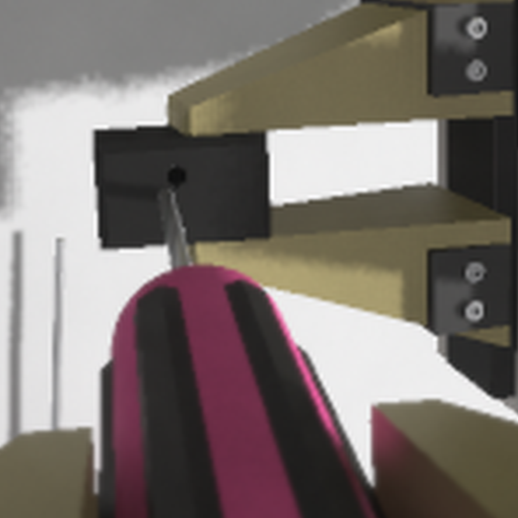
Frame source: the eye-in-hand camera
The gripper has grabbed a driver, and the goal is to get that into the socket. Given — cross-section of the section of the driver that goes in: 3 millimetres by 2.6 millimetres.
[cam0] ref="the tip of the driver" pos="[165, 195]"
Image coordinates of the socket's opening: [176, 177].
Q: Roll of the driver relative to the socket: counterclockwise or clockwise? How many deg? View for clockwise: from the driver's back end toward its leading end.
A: Hard to tell from this view: probably between 1° counterclockwise and 51° counterclockwise. I'd look again from closer, or from another side.
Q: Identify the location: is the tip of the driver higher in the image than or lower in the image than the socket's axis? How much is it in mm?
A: Lower, 3 mm
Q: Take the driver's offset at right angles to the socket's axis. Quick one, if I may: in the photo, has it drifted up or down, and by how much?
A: Down, 3 mm
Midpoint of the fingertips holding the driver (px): [237, 515]
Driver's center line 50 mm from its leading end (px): [184, 281]
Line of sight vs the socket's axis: 13°
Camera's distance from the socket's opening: 19.8 cm
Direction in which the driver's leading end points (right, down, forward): [-0.08, -0.19, 0.98]
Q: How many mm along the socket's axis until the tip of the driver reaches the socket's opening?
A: Can't tell exactly from nearly end-on: roughly 0 to 8 mm. A side view would help.
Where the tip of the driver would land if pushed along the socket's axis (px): [165, 194]
